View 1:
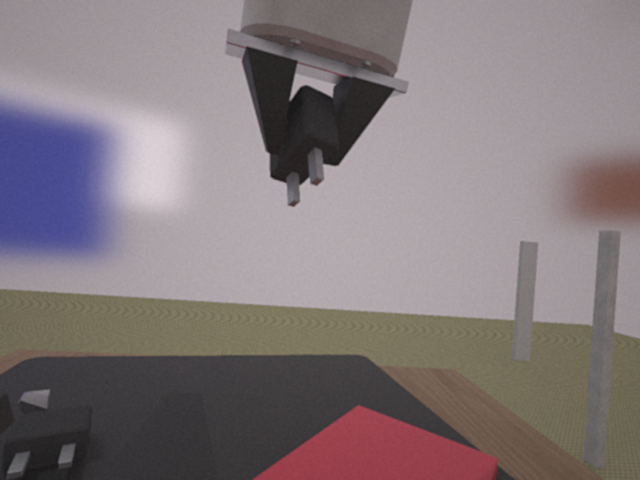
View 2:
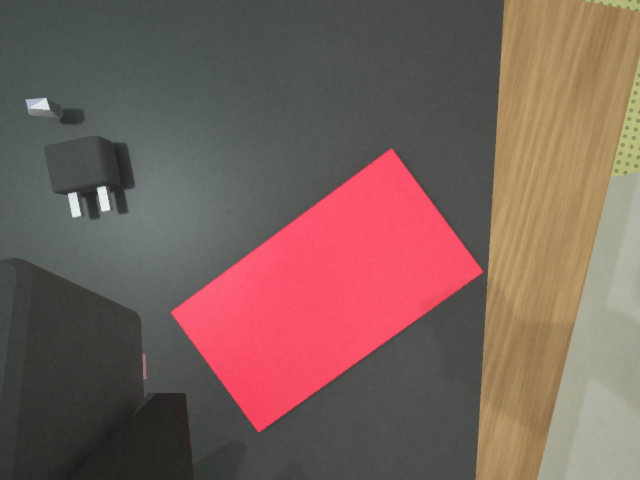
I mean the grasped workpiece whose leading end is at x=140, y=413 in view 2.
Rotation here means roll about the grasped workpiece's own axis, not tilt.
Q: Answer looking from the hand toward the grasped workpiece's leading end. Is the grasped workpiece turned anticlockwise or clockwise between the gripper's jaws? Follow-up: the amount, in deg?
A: Anticlockwise, 14°
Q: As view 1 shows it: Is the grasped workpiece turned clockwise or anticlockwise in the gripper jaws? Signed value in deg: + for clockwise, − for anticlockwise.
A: 14
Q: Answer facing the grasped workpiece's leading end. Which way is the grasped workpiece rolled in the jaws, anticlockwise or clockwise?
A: Clockwise
